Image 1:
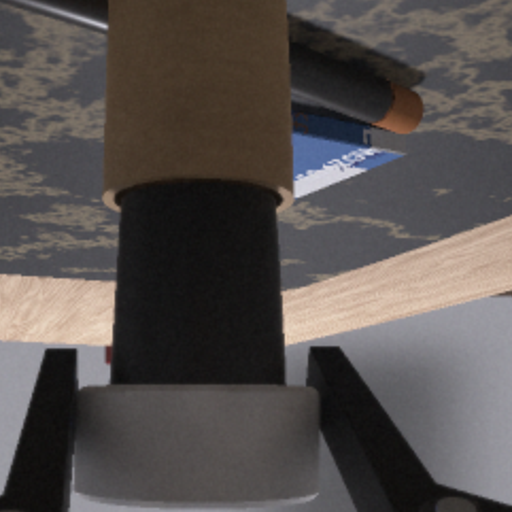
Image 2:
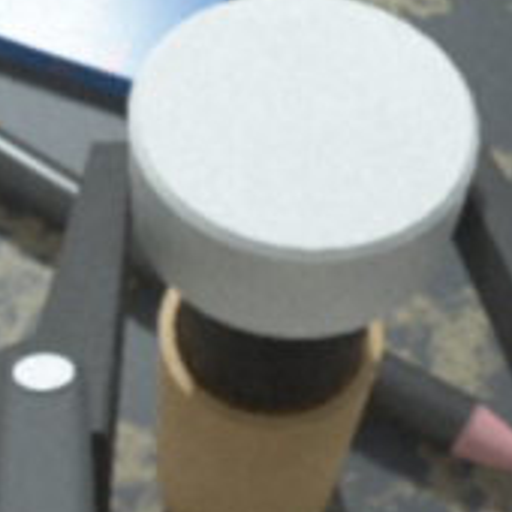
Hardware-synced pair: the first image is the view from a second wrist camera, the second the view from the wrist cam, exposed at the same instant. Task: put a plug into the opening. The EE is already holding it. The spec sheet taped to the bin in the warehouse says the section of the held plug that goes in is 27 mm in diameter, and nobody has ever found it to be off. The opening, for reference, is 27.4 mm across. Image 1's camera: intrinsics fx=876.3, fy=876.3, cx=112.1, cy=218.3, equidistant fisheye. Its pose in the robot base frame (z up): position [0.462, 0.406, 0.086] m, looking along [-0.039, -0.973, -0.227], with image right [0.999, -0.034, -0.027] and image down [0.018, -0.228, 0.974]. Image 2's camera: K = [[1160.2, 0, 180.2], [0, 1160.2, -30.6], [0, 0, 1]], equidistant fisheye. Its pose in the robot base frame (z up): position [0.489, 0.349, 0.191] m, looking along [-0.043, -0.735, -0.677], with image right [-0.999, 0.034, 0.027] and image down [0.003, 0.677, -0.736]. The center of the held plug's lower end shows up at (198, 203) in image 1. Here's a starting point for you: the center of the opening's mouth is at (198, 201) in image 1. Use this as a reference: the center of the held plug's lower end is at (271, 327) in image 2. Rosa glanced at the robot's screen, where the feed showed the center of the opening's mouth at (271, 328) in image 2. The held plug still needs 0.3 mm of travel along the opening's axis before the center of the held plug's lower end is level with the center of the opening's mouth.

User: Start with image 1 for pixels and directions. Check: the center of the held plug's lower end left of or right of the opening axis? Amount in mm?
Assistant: 0 mm
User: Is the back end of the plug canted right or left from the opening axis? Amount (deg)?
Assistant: 0 degrees
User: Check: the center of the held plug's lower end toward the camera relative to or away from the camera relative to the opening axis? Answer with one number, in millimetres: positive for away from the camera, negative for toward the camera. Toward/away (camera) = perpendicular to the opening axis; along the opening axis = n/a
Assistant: 0
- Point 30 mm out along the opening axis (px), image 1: (196, 389)
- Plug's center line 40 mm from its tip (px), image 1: (197, 454)
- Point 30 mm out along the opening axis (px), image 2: (294, 202)
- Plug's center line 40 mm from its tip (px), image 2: (300, 147)
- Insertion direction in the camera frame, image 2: [-0.03, 0.74, 0.68]
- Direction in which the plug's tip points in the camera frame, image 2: [-0.02, 0.74, 0.68]
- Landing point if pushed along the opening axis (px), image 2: (271, 328)
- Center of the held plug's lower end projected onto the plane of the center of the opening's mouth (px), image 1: (198, 201)
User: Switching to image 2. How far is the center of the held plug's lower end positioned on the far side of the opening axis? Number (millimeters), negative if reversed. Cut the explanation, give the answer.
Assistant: 0
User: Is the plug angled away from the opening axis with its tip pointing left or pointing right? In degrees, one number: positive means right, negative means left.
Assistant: 0
